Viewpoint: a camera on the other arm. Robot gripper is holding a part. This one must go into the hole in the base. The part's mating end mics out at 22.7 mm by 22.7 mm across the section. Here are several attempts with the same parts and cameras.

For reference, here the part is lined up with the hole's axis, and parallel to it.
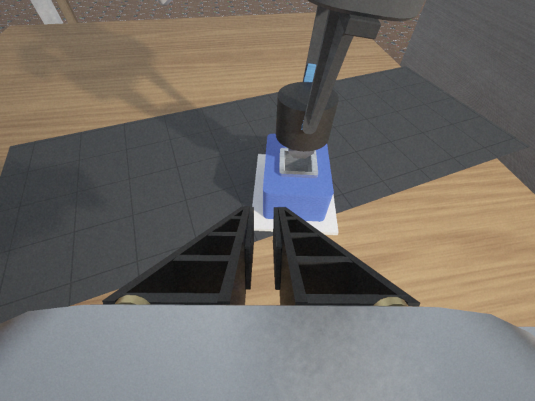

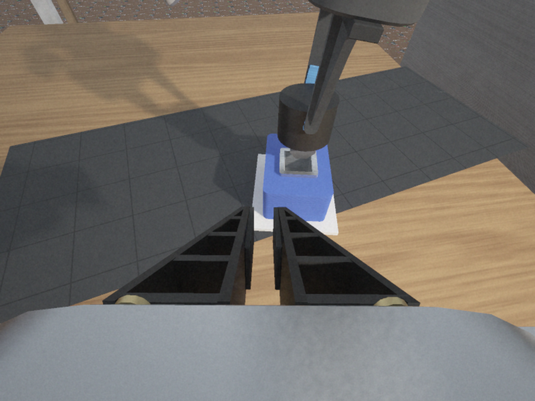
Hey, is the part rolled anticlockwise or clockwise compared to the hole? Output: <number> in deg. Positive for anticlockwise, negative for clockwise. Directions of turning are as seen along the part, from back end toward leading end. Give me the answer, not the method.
0
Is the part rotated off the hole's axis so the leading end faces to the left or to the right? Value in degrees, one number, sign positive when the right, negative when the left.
0
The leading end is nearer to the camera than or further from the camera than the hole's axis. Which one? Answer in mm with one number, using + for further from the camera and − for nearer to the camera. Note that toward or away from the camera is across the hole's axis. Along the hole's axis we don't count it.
2.4
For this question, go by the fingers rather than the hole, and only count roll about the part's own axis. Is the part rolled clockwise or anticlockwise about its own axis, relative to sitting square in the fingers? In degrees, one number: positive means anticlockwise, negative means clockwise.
0

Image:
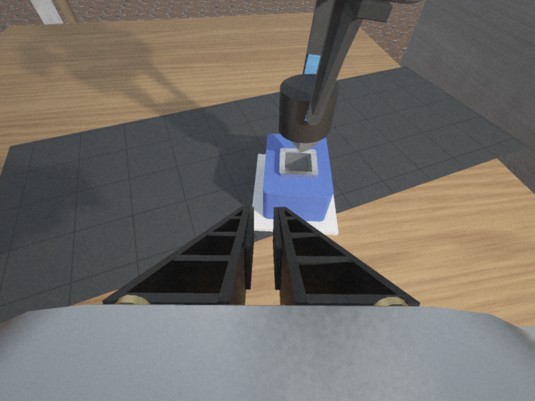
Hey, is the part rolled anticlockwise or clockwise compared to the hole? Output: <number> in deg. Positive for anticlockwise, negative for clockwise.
31
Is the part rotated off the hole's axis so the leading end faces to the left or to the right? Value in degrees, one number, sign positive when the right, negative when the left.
1
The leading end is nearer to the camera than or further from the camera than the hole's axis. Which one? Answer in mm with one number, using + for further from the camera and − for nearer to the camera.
5.1
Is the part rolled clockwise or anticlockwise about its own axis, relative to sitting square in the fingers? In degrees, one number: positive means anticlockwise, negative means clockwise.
27

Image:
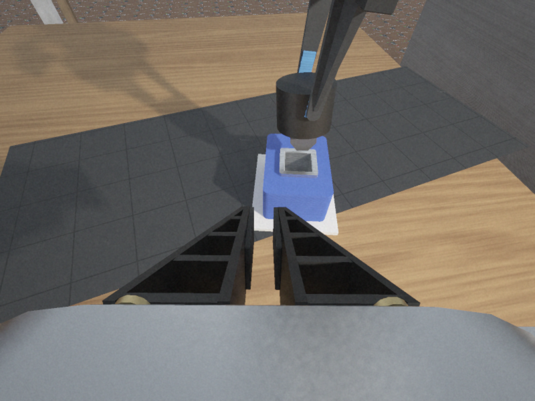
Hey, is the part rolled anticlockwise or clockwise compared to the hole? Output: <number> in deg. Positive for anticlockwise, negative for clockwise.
-1
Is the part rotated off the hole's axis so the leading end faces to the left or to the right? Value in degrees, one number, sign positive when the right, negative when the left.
5
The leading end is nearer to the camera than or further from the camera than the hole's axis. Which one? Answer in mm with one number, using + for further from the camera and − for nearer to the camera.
3.9
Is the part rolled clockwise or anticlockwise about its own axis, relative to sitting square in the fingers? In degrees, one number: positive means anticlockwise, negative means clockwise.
-9

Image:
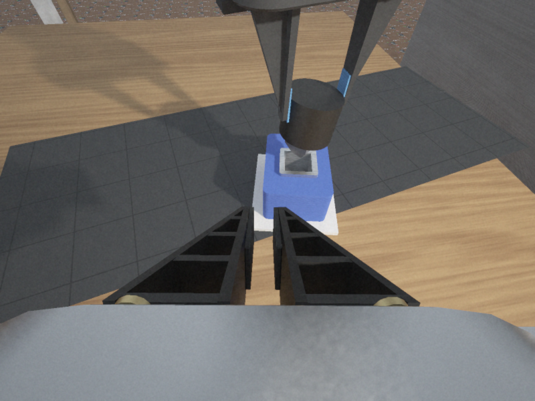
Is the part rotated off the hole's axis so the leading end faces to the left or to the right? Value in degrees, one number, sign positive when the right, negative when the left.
-5
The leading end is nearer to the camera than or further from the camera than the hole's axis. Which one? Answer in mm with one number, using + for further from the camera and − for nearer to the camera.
0.2
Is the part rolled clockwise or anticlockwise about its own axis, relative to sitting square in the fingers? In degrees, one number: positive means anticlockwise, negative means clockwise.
29

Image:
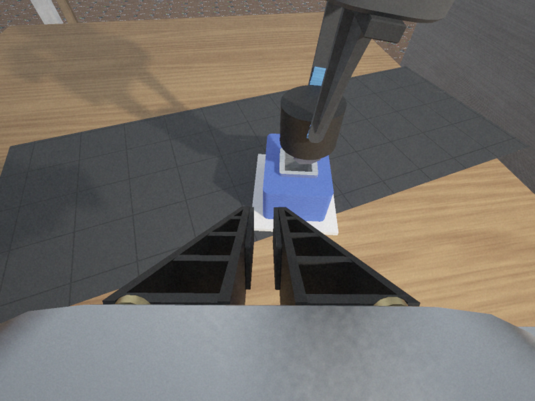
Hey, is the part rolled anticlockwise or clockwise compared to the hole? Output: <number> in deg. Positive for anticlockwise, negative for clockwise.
0
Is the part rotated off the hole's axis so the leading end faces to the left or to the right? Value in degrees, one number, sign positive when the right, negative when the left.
1
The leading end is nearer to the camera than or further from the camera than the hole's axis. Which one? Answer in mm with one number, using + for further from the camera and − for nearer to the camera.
-11.0
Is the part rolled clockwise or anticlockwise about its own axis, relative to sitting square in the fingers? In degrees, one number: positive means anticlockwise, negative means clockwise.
0

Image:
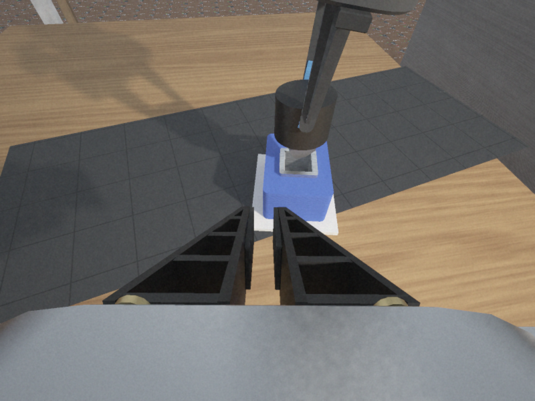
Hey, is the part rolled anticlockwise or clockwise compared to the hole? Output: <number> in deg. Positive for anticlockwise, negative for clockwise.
12
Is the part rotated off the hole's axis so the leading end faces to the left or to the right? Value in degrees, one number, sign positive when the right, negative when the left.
1
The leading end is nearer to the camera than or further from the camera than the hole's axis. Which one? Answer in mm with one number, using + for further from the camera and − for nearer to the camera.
-2.6
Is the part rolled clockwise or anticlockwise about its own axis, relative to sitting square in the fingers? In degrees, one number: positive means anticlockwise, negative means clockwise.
15

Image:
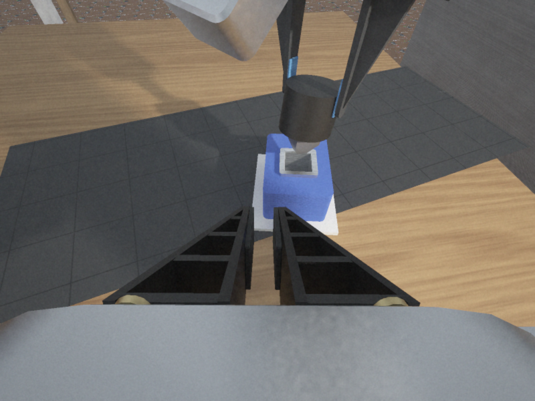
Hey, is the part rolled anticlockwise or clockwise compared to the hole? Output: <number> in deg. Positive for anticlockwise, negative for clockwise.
22
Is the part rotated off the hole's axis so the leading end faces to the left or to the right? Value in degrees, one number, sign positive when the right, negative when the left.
-5
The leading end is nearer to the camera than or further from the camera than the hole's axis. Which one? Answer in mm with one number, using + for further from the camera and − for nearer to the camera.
-0.8
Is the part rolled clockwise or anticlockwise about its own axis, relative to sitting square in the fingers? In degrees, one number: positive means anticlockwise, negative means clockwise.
-31
